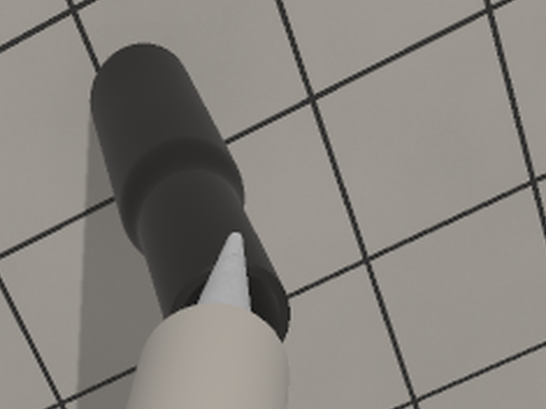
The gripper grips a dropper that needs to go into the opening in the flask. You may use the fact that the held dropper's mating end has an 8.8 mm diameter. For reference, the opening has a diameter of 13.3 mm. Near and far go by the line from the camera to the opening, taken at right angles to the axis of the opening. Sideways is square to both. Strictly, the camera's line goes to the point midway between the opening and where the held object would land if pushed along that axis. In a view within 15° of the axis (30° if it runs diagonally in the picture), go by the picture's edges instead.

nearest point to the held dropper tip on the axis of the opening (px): x=239, y=347
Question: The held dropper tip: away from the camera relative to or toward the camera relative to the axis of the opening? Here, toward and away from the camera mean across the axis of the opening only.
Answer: toward
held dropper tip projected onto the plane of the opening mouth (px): x=225, y=218
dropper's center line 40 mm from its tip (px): x=213, y=372
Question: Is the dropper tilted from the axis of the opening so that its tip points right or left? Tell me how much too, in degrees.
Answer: right, 11°
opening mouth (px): x=229, y=323
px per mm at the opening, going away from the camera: 7.1
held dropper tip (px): x=235, y=239
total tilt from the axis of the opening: 12°
